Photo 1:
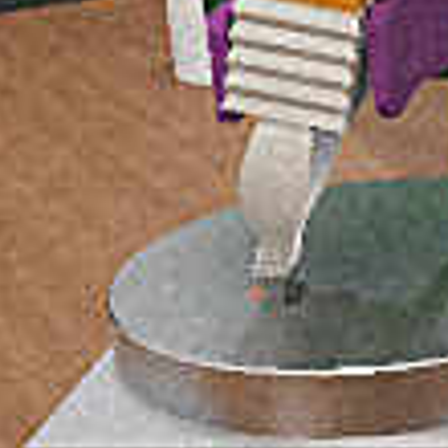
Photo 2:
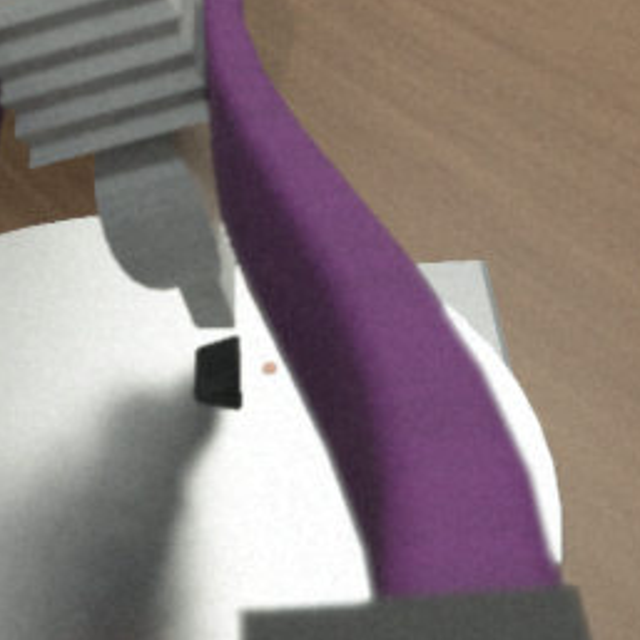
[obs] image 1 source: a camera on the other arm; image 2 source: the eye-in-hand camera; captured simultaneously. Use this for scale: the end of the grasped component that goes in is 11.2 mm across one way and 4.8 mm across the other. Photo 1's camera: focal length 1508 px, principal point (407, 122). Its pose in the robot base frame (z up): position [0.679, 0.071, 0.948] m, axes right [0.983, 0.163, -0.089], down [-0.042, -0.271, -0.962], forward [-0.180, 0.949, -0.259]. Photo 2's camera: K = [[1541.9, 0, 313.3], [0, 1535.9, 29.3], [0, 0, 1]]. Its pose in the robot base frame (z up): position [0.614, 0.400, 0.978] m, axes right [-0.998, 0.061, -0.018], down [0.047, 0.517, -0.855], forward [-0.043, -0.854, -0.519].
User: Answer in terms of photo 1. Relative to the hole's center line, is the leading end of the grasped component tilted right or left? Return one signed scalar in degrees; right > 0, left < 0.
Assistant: -13
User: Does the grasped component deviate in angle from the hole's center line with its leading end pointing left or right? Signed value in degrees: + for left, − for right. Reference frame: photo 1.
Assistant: 13
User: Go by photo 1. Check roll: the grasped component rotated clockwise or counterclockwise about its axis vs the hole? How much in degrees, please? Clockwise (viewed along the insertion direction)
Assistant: 0°
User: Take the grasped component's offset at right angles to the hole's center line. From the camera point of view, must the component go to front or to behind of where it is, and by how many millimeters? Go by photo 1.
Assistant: To behind, 3 mm
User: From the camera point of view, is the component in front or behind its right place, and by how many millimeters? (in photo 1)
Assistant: In front, 3 mm
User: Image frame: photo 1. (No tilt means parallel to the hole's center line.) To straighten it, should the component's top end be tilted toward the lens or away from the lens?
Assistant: Away from the lens, 8 degrees.
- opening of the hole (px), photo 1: (289, 294)
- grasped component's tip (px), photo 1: (278, 263)
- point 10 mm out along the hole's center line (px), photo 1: (282, 232)
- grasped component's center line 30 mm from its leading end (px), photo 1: (303, 77)
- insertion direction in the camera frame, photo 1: [0.09, 0.96, 0.26]
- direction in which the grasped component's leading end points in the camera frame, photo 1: [-0.15, 0.92, 0.36]
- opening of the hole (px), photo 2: (218, 372)
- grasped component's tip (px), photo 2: (216, 302)
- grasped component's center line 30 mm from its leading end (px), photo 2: (121, 60)
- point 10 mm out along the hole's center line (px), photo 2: (213, 299)
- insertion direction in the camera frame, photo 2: [0.02, 0.85, 0.52]
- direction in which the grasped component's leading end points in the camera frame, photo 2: [0.27, 0.85, 0.45]
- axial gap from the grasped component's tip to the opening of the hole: 6 mm
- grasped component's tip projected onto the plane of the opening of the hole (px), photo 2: (219, 348)
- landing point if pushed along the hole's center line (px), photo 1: (283, 303)
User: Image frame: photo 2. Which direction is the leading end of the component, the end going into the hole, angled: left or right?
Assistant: right
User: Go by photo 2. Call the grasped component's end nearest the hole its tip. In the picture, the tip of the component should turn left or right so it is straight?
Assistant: left
